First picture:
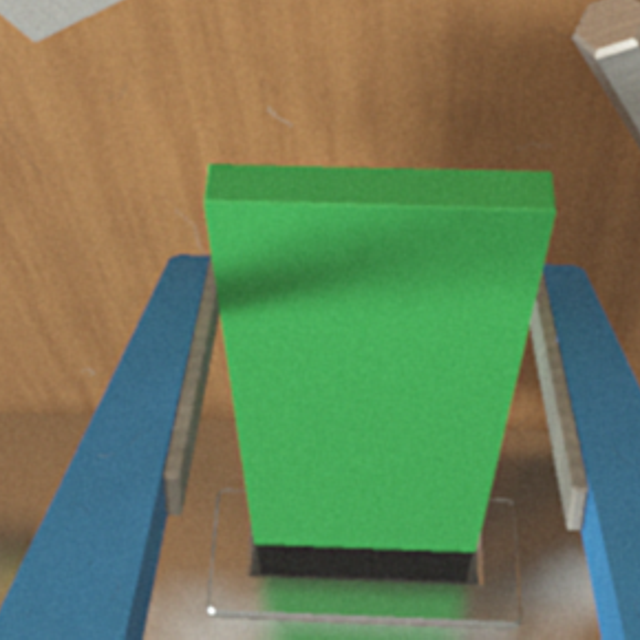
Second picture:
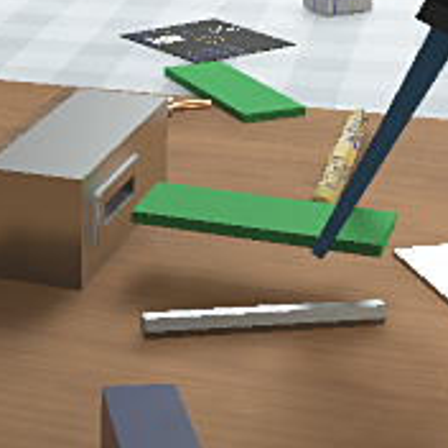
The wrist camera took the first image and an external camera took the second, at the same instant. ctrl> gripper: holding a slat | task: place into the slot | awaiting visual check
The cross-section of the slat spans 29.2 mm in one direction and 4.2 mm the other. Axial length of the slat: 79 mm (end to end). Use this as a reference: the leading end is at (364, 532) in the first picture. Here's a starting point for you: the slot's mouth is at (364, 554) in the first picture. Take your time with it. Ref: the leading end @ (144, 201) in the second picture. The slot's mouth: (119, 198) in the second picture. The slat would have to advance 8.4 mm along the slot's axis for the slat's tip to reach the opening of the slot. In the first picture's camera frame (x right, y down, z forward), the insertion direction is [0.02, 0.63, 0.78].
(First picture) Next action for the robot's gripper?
It's lined up and straight, so guide it straight in.
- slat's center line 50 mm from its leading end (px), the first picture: (372, 350)
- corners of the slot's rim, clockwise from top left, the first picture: (253, 527), (477, 535), (479, 581), (250, 572)
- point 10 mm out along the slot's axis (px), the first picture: (365, 527)
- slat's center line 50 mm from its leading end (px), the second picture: (296, 222)
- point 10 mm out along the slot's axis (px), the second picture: (148, 202)
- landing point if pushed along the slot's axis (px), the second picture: (119, 198)
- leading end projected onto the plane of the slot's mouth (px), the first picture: (363, 554)
